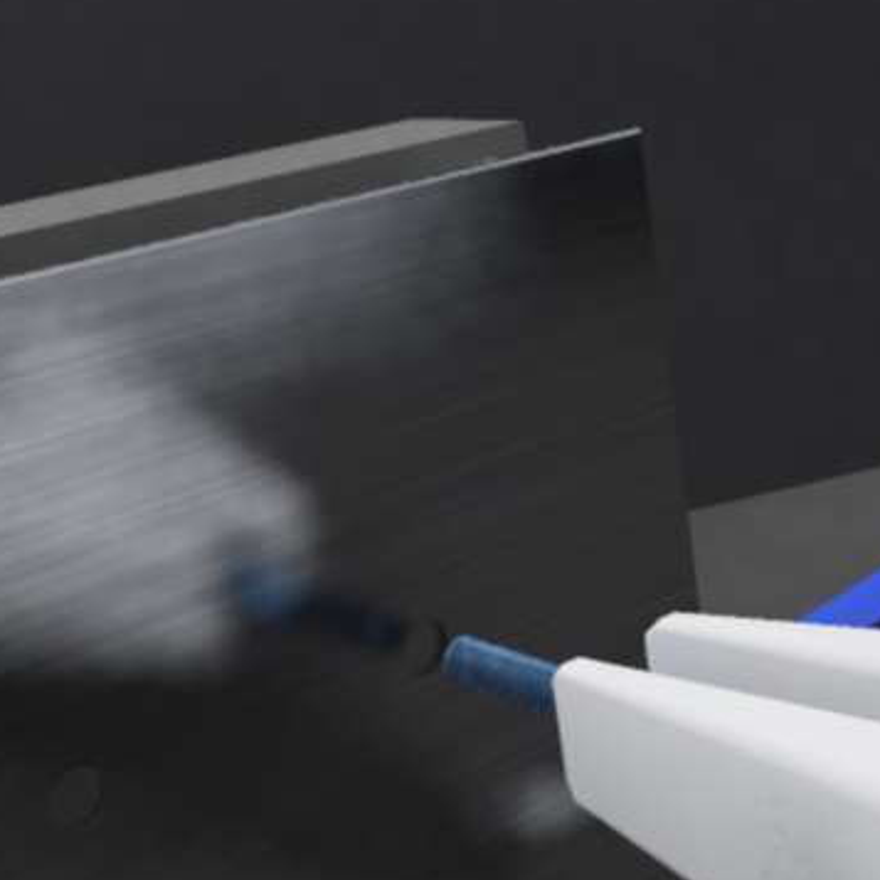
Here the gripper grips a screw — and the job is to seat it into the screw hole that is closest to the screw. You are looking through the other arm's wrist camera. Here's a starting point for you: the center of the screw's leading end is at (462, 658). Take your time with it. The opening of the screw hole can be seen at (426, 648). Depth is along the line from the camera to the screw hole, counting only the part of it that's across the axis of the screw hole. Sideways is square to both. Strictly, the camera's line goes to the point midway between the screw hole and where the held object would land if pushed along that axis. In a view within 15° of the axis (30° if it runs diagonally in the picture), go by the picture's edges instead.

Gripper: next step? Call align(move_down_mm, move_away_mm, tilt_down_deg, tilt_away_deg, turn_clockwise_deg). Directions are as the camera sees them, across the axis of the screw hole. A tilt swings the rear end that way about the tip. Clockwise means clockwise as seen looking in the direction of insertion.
align(0.2, 0.2, 0, 0, 0)

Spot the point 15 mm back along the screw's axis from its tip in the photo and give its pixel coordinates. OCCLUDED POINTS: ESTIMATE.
(551, 689)

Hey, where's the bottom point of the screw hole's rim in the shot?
(416, 675)

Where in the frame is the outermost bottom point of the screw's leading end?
(454, 680)

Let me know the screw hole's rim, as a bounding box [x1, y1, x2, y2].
[403, 620, 449, 676]

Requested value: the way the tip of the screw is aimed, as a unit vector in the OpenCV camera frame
[-0.67, -0.05, 0.74]

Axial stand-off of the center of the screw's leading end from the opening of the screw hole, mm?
6 mm

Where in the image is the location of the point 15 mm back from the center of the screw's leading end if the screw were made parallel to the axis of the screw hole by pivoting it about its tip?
(552, 689)

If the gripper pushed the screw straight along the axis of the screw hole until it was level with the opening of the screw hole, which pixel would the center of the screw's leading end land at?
(425, 646)

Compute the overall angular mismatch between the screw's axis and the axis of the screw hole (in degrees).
0.4°
